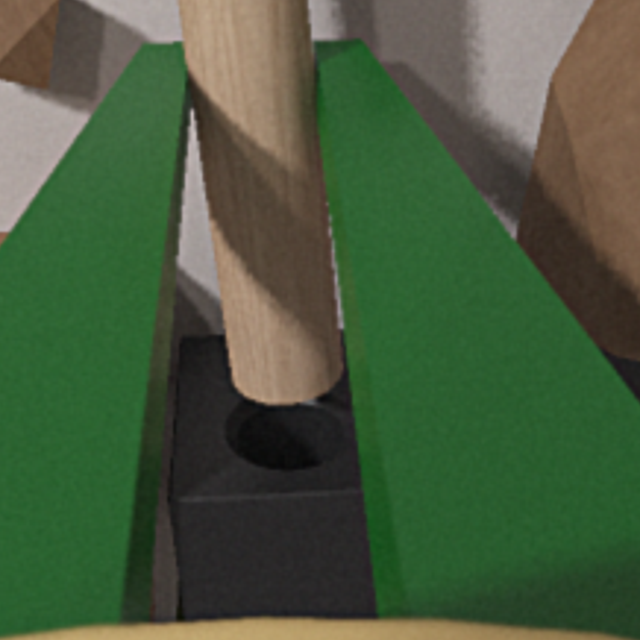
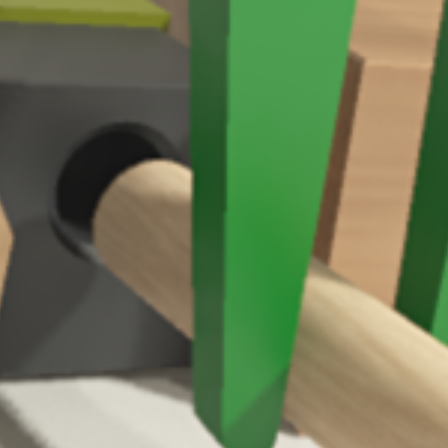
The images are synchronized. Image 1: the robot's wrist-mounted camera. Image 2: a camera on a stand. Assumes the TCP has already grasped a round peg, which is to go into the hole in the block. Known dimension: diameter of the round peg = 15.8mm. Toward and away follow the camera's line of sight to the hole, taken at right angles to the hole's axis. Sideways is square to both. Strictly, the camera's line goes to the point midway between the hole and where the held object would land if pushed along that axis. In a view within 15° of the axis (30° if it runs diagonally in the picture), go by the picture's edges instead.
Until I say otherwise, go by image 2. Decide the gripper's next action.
Swing the round peg's tail end 3° toward the viewer, pivoting on its tip. Then guide it straight in.
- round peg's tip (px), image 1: [287, 369]
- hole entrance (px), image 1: [290, 426]
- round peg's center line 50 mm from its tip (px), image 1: [247, 41]
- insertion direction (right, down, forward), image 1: [0.05, 0.93, 0.37]
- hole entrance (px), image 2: [117, 193]
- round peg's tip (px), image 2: [150, 221]
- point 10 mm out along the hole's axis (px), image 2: [148, 219]
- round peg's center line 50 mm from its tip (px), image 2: [371, 389]
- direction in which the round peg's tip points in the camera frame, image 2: [-0.46, -0.26, 0.85]
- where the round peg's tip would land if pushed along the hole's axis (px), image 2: [117, 192]
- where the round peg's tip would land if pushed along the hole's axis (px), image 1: [290, 427]
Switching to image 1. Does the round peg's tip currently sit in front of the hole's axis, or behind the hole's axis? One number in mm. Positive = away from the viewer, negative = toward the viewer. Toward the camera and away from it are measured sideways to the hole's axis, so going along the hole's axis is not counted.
0
